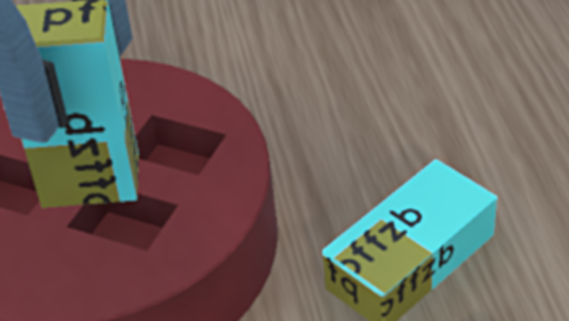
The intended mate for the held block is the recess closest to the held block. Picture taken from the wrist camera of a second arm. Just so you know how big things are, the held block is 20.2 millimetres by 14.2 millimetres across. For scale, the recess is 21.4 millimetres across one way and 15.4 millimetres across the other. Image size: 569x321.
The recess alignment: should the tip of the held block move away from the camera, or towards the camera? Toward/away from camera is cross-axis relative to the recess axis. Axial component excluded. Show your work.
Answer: Lower end at [92, 183], recess at [122, 215]
Gap along the axis ≈ 17.5 mm
Pushed straight in, it lands at [106, 236]
Its miss has a component of 15.8 px towards the camera
Scale that way ≈ 3.09 px/mm
Offset = 15.8 / 3.09 = 5.1 mm
So: away

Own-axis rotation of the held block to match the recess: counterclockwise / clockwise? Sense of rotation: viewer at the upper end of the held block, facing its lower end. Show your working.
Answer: Across its lower end, its midline runs from [48, 187] to [135, 180]
Matched to the recess, that would run from [55, 173] to [129, 194]
So it's rolled about 28° counterclockwise
So: clockwise

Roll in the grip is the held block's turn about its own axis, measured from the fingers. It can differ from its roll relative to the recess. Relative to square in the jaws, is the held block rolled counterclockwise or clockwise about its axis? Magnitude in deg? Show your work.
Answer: Across its lower end, its midline runs from [48, 187] to [135, 180]
Square in the fingers, that would run from [54, 174] to [130, 193]
So it's rolled about 26° counterclockwise
So: counterclockwise, 26°

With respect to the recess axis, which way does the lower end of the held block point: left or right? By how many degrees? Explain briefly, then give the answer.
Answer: Lower end at [92, 183]
30 mm back along its center line: [65, 75]
If it were straight, that would be at [62, 79]
The difference has a component of 4.1 px right
At about 5.11 px/mm, that's 4.1 / 5.11 = 0.8 mm
Its upper end leans asin(0.8 / 30) = 2° that way, so its lower end points left
So: left, 2°

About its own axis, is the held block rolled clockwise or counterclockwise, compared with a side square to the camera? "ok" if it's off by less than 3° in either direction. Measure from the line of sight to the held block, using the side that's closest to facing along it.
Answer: clockwise

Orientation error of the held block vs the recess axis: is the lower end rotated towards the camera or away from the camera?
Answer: towards

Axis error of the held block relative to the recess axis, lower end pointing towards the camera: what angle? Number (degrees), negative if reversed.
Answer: +2
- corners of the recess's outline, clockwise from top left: [99, 182], [178, 204], [147, 251], [66, 227]
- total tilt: 3°
